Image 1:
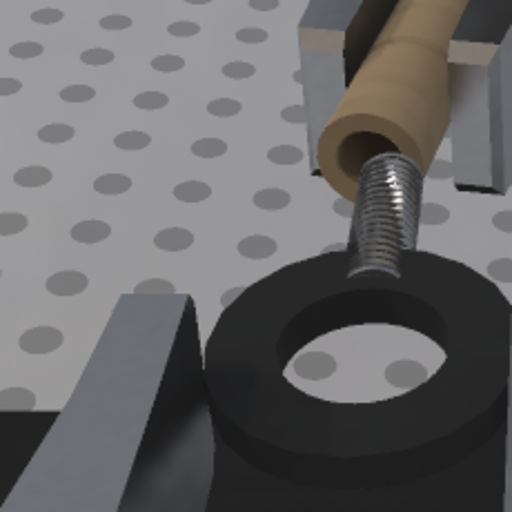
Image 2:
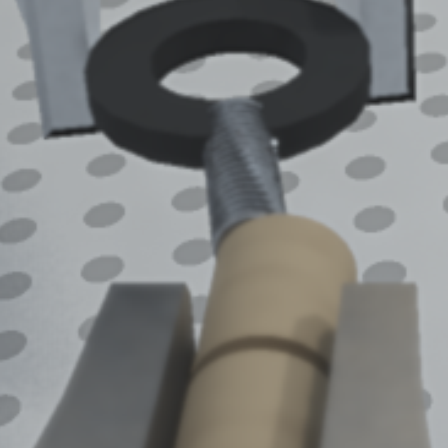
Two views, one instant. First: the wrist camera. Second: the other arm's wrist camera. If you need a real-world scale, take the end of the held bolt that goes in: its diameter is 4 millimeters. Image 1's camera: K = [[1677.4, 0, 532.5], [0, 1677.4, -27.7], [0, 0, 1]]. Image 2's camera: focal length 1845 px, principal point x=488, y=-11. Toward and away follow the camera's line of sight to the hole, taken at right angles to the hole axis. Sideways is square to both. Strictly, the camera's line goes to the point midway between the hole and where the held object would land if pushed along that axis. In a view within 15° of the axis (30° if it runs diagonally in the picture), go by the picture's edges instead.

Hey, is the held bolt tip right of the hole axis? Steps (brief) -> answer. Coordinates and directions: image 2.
Tip at x=251, y=247, hole at x=286, y=271
Gap along the axis ≈ 1.7 mm
Pushed straight in, it lands at x=247, y=268
Its miss has a component of 38.7 px left
Scale that way ≈ 20.49 px/mm
Offset = 38.7 / 20.49 = 1.9 mm
=> No

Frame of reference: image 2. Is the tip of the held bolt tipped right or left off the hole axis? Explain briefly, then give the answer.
Tip at x=251, y=247
20 mm back along its center line: x=226, y=46
If it were straight, that would be at x=291, y=41
The difference has a component of 62.8 px left
At about 17.0 px/mm, that's 62.8 / 17.0 = 3.7 mm
Its rear end leans asin(3.7 / 20) = 11° that way, so its tip points right
=> Right

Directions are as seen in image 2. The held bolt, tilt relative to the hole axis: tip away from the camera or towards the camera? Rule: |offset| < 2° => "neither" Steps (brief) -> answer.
Tip at x=251, y=247
20 mm back along its center line: x=226, y=46
If it were straight, that would be at x=291, y=41
The difference has a component of 13.0 px away from the camera
At about 14.39 px/mm, that's 13.0 / 14.39 = 0.9 mm
Its rear end leans asin(0.9 / 20) = 3° that way, so its tip points towards the camera
=> Towards
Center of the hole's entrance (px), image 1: x=370, y=161
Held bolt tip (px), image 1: x=392, y=177
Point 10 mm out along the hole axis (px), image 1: x=320, y=258
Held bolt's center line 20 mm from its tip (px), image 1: x=358, y=405
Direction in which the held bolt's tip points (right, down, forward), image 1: [0.01, -0.46, 0.89]
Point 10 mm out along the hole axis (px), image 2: x=305, y=156
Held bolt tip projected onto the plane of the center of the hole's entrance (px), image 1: x=399, y=162

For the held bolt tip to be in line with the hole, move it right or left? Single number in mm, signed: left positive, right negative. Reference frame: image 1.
1.6

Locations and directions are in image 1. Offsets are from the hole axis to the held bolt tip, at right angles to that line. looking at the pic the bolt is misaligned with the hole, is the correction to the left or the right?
to the left
